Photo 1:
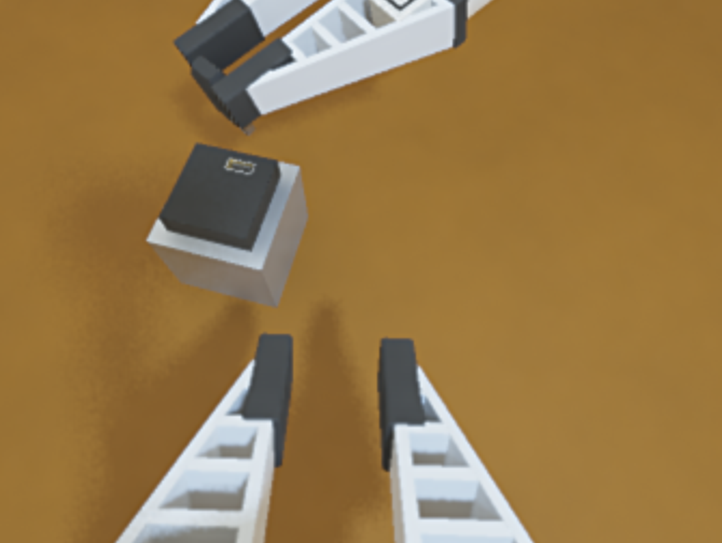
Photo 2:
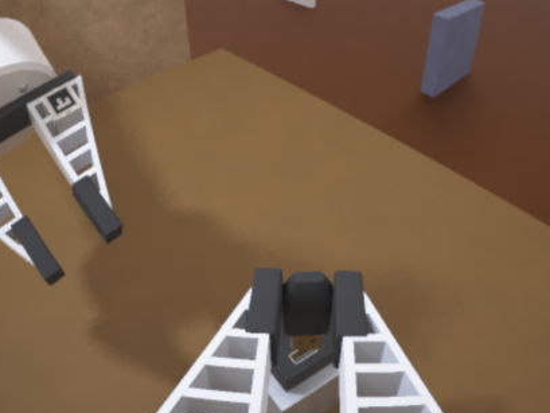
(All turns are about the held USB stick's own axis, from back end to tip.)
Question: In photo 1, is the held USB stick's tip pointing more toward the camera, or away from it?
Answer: Away
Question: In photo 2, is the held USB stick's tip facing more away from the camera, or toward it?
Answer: Away
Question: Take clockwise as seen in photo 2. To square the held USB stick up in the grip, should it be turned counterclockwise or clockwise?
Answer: Clockwise
